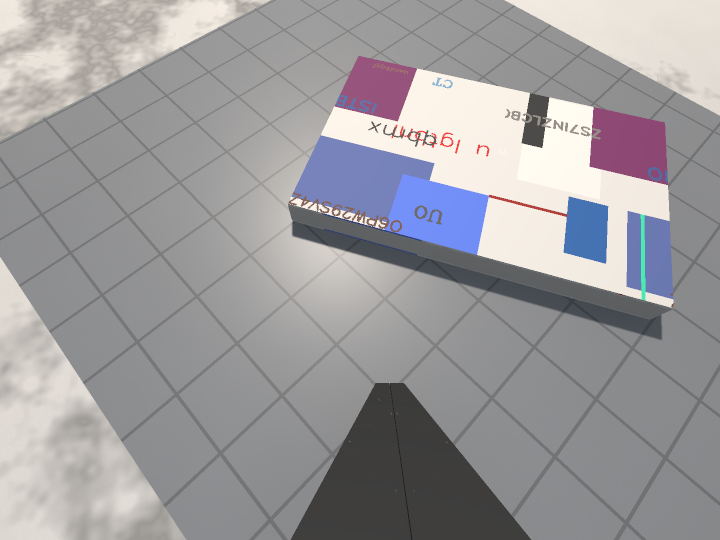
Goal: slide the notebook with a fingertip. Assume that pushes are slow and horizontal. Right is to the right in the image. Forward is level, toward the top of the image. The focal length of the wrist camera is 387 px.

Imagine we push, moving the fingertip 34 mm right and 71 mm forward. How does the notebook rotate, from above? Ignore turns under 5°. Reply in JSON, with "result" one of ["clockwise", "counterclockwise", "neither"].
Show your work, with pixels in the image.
The push goes from (388, 398) to (471, 202).
In the image, it goes mostly up.
The center of mass is at (484, 170).
The push's line passes through the center of mass.
Pushing up, through the center of mass, slides it with almost no turn.
Answer: {"result": "neither"}

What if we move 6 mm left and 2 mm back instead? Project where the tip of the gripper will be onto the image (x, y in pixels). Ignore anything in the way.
(368, 404)

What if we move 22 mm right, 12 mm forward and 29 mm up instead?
(485, 330)
